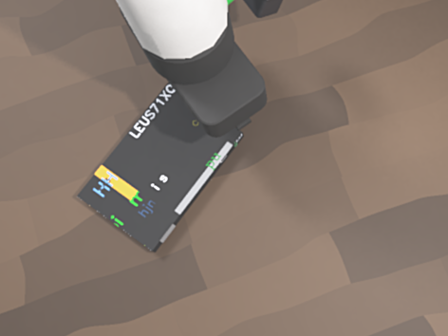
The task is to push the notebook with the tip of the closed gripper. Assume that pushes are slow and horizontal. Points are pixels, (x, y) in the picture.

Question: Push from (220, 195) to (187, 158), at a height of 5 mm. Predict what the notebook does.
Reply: It slides, and turns counterclockwise by about 20° (seen from above).
